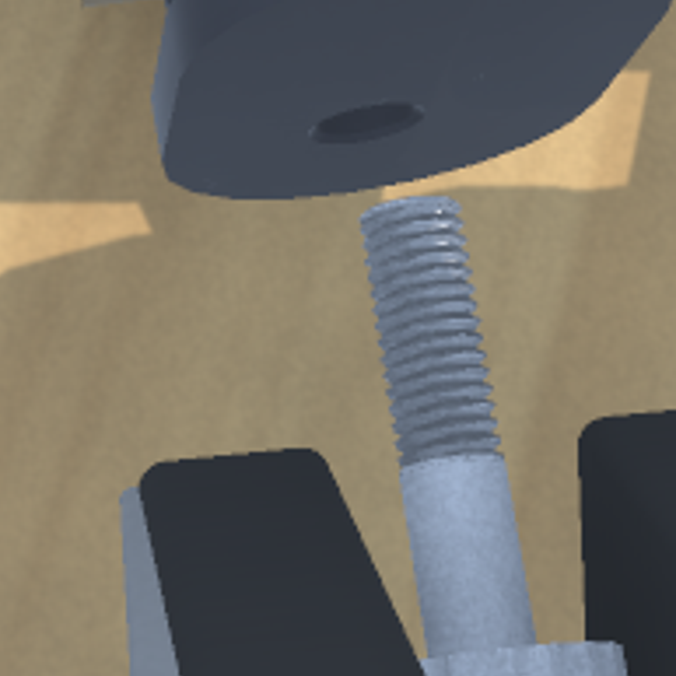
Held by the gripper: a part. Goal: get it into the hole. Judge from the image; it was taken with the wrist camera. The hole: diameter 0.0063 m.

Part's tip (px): (408, 210)
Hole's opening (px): (366, 124)
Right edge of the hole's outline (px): (417, 113)
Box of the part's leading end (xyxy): [358, 194, 459, 225]
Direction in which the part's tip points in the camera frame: [-0.10, -0.93, 0.36]
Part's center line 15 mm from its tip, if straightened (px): (465, 469)
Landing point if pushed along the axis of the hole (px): (384, 99)
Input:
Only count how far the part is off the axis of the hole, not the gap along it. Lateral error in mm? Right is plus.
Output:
1 mm
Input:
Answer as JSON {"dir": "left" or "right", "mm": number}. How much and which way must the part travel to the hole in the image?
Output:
{"dir": "left", "mm": 1}
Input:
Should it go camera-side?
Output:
No.
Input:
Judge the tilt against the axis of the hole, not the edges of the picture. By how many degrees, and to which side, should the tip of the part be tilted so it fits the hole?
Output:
3° to the left
